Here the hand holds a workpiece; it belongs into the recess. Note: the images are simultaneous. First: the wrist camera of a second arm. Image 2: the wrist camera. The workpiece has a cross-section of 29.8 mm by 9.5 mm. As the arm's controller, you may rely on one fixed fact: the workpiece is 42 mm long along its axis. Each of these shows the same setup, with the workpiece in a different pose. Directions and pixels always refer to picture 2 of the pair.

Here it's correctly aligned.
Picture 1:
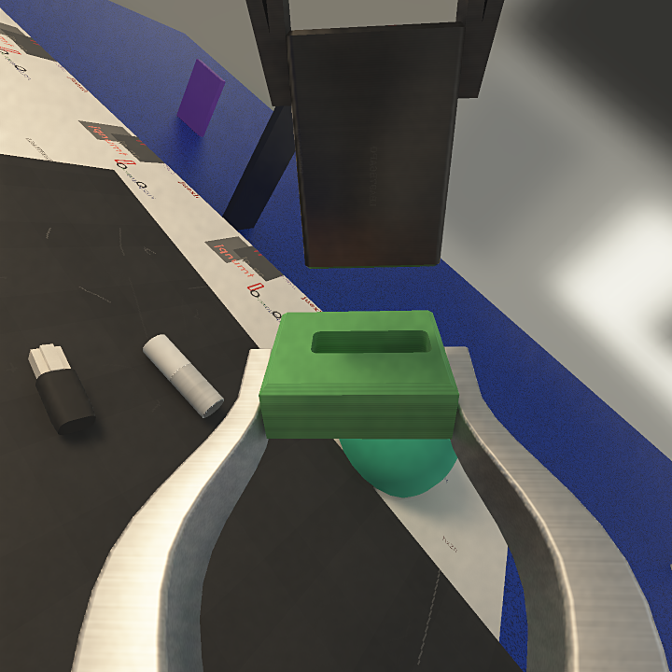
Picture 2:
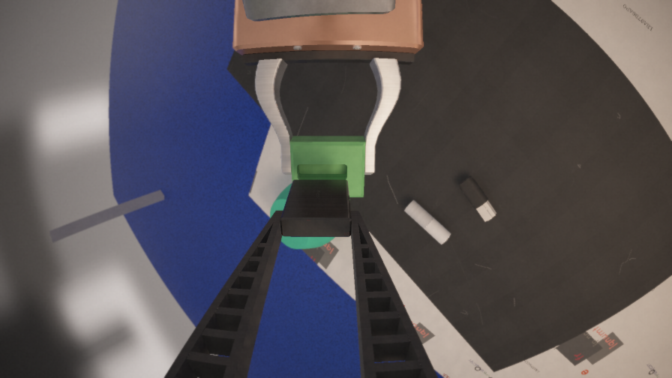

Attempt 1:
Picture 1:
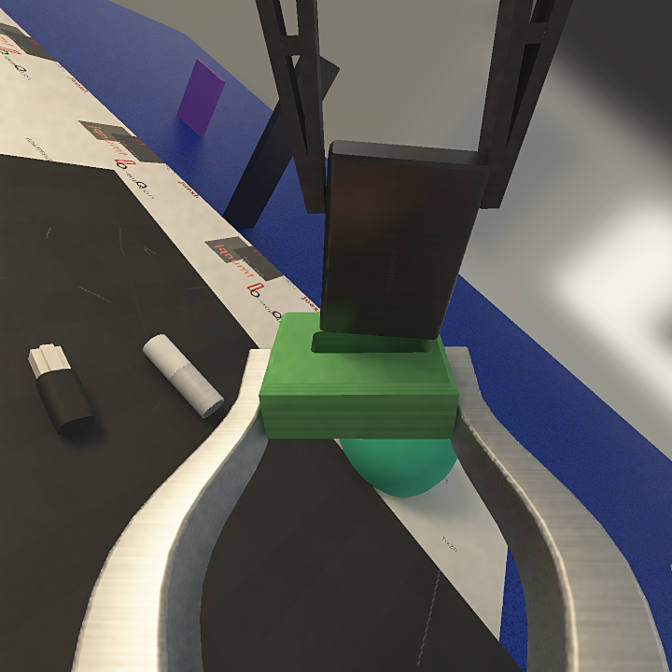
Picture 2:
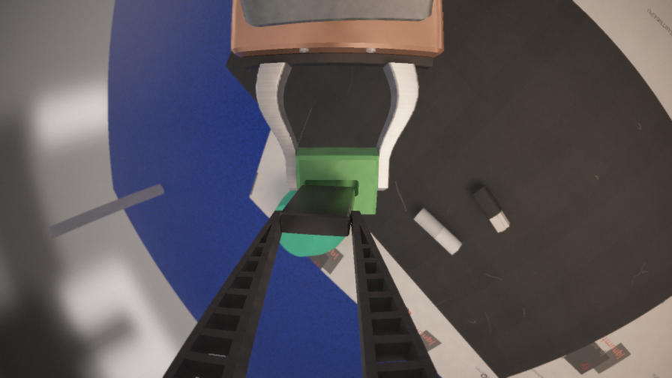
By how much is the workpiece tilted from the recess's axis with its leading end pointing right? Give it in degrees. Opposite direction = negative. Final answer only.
7
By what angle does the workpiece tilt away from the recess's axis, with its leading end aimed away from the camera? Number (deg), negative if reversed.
8
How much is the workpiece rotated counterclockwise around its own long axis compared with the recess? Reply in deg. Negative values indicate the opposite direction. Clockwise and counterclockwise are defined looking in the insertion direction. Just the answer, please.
0
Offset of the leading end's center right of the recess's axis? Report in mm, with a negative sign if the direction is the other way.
-1.9

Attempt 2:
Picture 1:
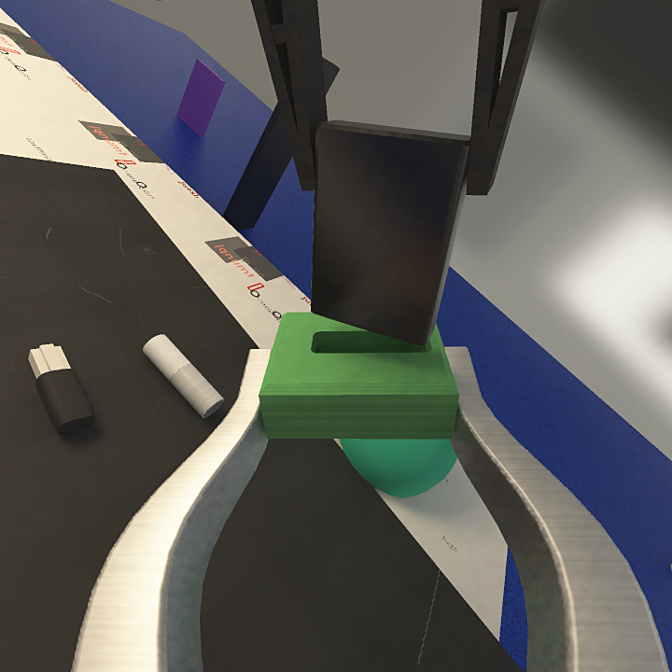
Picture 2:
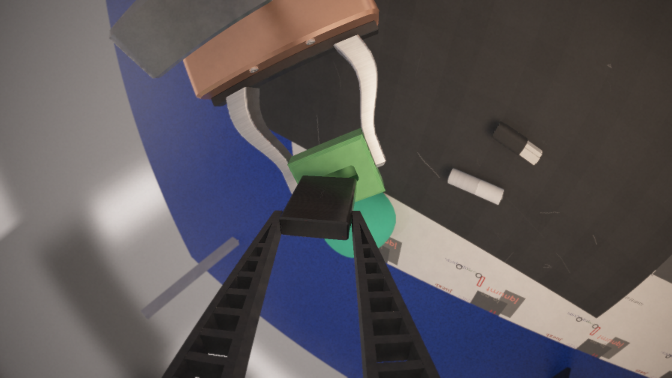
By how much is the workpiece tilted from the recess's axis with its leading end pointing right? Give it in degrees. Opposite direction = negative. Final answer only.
5
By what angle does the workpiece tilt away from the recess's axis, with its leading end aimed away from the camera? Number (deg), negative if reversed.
-3
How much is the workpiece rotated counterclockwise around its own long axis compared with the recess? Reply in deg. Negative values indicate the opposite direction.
-24
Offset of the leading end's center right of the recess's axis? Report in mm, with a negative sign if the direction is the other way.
-1.0

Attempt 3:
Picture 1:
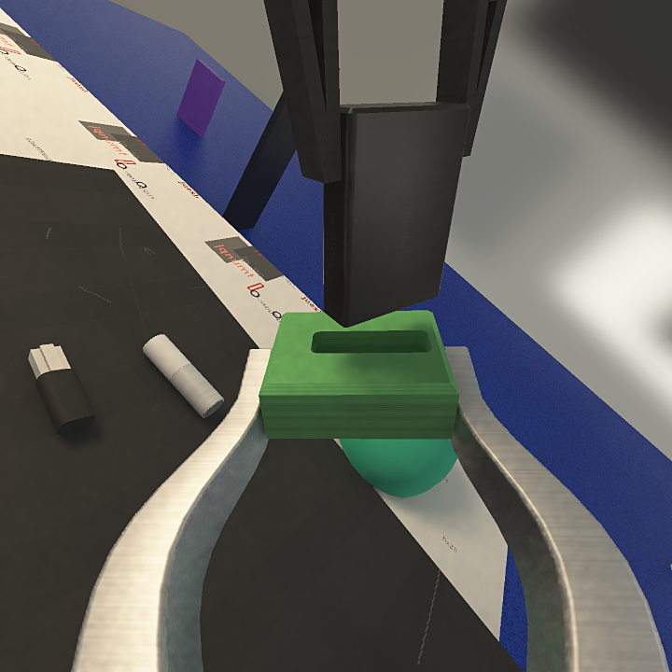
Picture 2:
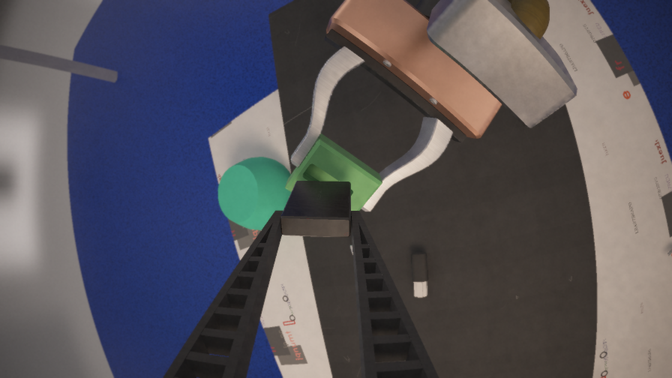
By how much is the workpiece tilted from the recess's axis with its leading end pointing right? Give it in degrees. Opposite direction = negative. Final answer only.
3
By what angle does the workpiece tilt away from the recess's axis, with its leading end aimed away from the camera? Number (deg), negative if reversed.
2
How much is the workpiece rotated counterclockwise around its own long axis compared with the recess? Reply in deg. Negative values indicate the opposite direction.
36
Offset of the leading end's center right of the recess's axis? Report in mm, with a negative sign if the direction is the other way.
-2.5

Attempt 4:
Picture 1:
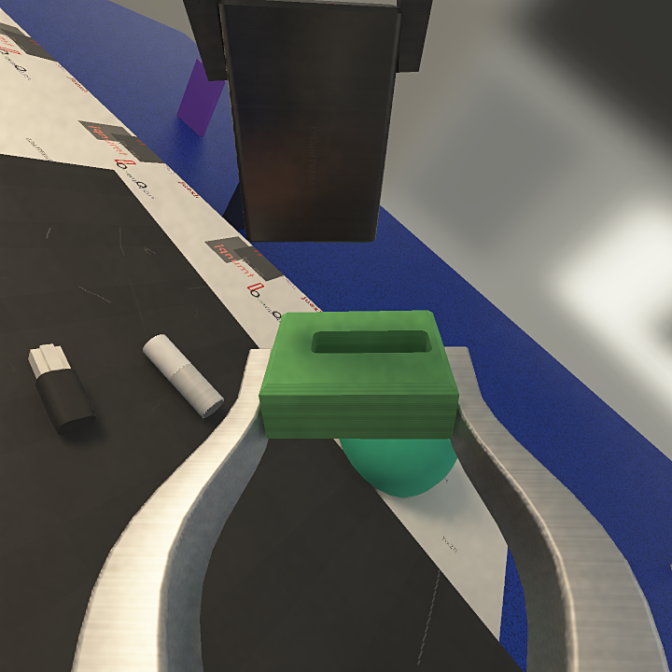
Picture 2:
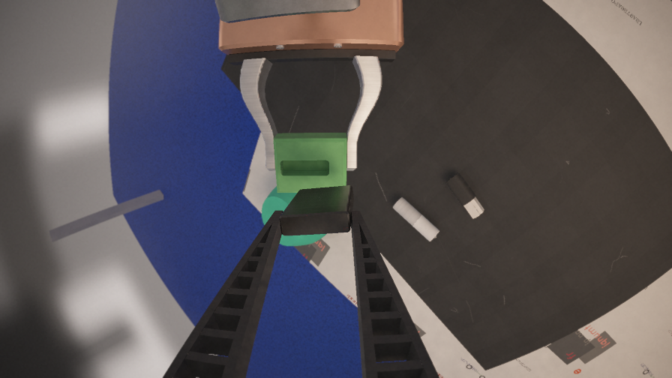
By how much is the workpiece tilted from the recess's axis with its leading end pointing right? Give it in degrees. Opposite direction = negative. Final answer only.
7
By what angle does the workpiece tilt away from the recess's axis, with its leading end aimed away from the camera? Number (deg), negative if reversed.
8
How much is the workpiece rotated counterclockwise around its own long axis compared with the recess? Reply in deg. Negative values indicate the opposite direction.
7
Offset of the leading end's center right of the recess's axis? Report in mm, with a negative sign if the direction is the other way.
14.9

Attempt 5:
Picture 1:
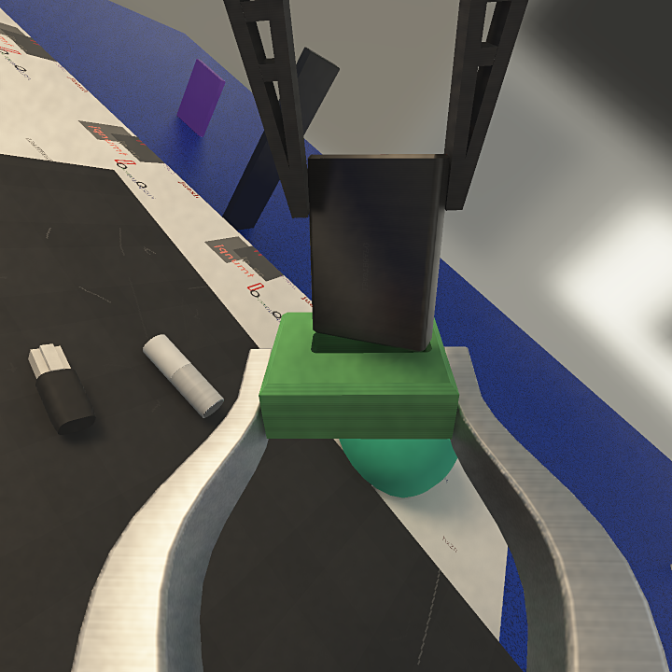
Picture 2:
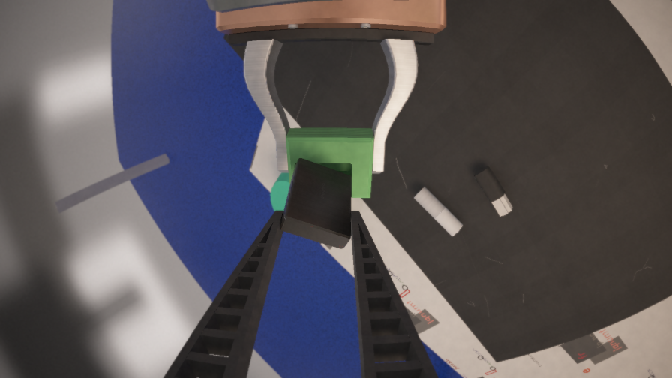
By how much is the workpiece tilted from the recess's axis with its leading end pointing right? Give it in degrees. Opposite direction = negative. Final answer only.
0
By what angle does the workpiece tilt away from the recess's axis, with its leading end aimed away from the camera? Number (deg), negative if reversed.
-9
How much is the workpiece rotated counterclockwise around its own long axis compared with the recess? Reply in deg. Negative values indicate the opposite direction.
-23
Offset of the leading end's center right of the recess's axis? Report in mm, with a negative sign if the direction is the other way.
0.0
